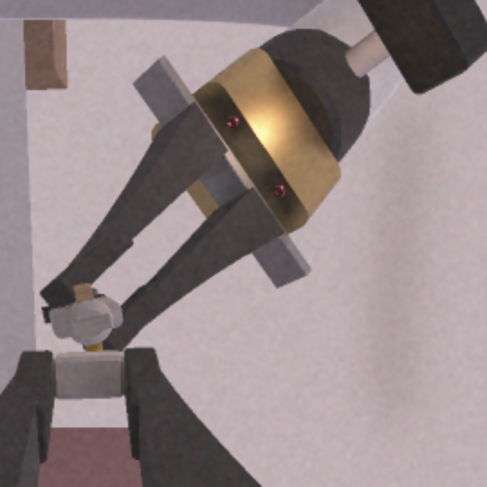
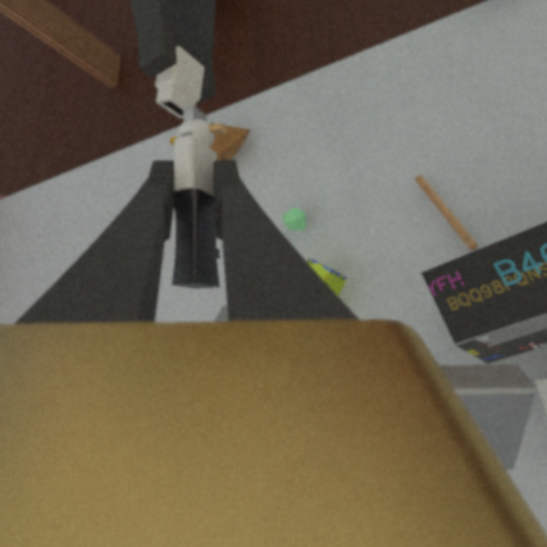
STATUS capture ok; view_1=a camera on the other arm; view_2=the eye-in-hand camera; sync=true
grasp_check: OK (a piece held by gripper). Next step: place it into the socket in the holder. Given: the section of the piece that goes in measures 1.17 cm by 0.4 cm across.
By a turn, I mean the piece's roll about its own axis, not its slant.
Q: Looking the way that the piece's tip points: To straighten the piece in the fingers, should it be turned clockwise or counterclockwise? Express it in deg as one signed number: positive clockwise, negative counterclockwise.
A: 27
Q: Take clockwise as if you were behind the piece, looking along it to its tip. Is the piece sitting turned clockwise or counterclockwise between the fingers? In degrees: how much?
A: 27 deg counterclockwise
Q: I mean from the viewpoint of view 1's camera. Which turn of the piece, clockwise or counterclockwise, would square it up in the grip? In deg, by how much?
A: 27 deg counterclockwise
